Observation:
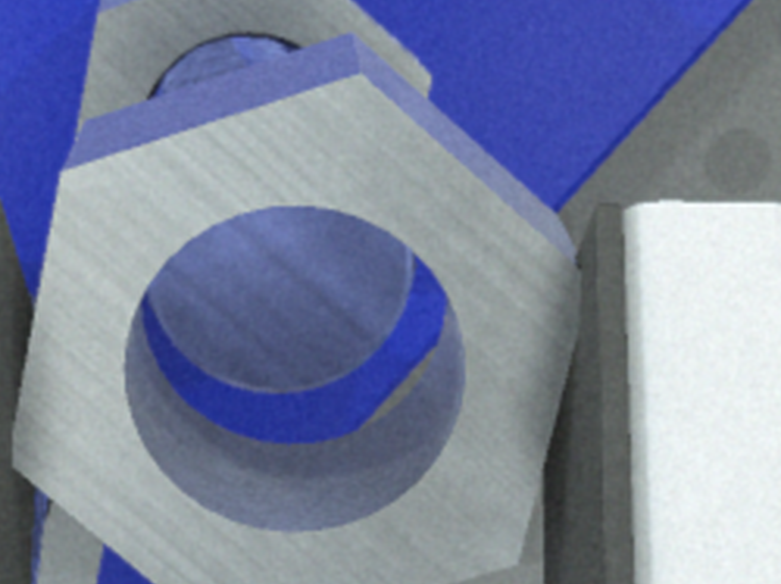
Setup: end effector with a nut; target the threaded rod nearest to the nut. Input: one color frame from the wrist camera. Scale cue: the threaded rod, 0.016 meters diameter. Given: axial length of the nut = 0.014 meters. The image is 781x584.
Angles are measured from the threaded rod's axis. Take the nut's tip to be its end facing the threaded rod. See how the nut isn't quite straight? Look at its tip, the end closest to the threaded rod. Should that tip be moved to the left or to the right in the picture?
Left

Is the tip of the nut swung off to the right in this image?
Yes.

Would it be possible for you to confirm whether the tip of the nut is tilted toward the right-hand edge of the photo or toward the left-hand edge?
It is tilted toward the right-hand edge.
